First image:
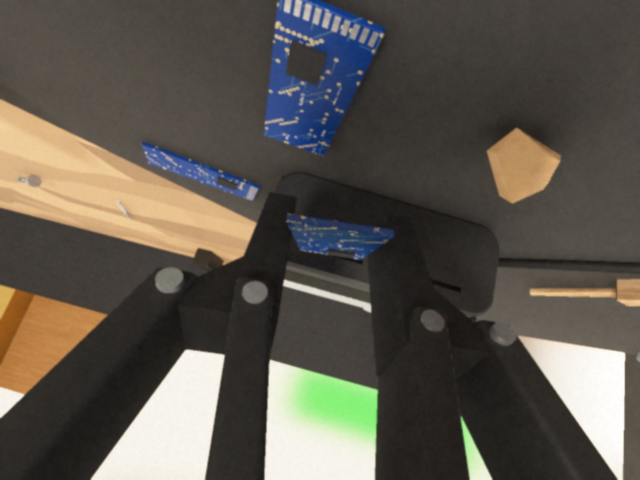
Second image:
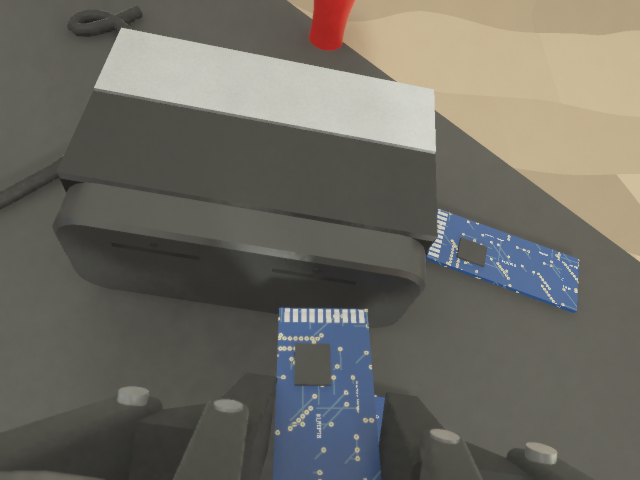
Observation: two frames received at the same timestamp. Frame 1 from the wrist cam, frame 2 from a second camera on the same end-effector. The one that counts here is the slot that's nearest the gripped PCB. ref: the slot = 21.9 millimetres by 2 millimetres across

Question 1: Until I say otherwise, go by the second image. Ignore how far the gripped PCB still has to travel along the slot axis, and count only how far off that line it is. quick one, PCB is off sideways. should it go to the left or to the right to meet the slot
to the left
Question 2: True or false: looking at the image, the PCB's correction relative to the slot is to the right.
False
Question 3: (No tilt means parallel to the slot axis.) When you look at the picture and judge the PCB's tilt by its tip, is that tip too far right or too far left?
The tip is too far left.
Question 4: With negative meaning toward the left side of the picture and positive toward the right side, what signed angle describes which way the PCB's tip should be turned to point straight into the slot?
+6°
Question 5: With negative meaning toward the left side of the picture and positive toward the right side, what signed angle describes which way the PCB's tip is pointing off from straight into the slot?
-6°
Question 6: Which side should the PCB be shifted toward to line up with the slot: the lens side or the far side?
the far side
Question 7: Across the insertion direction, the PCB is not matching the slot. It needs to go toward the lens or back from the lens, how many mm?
Back from the lens, 1.9 mm.
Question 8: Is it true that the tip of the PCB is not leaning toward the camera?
Yes
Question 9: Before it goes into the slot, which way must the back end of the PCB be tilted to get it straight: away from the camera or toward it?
The back end must be tilted 7° away from the camera.
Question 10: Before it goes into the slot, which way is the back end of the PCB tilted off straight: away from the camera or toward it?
The back end is tilted 7° toward the camera.
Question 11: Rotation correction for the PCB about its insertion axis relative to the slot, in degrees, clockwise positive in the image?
+6
